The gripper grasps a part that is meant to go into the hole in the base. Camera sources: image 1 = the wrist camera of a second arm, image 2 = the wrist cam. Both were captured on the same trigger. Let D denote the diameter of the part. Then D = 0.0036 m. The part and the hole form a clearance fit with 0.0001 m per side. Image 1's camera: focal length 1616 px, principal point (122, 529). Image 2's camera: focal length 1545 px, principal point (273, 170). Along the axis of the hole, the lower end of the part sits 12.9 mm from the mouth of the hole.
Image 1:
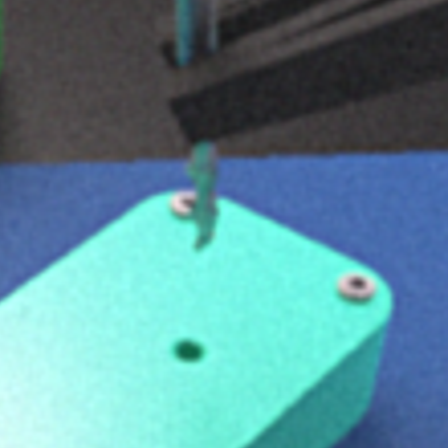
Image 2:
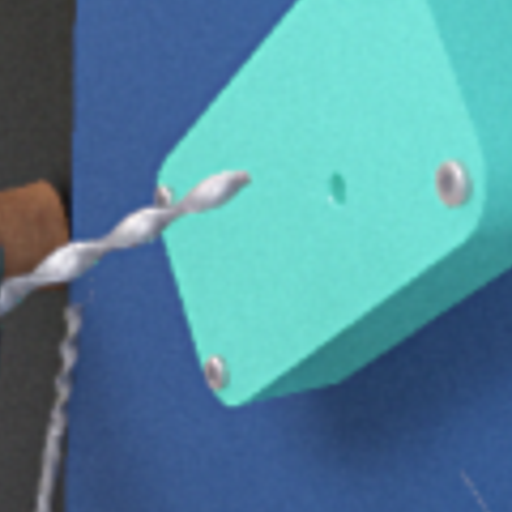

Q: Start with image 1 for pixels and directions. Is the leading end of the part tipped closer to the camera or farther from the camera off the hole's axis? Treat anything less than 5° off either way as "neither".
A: farther
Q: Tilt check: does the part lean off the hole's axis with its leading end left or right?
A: right
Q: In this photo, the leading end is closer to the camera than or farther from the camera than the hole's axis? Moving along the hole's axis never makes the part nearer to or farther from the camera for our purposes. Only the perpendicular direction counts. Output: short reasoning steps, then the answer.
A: Image 1: leading end at (204, 240), hole at (188, 350)
Image 2: leading end at (248, 176), hole at (336, 190)
Let g be the gap along the axis, d the offset away from image 1's camera, and s the offset to the right in image 1
s ≈ 0.4 mm
In image 1 it looks 12.7 mm out along the axis: 0.78 g + 0.63 d = 12.7
In image 2 it looks 9.6 mm out along the axis: 0.86 g - 0.32 d - 0.4 s = 9.6
Solving: g = 12.9 mm, d = 4.2 mm
Answer: farther
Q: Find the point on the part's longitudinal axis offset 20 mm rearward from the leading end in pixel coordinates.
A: (200, 146)
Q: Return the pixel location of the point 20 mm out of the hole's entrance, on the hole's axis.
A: (204, 209)
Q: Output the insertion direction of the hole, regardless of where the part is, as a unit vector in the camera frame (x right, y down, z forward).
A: [-0.06, 0.70, 0.71]
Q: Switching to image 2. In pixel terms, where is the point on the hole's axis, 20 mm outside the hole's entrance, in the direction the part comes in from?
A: (184, 213)
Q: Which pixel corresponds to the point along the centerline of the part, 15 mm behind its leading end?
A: (127, 234)
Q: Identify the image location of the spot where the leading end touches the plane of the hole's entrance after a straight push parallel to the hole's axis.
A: (345, 162)
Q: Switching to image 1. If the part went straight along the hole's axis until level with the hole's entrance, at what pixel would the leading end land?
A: (194, 328)
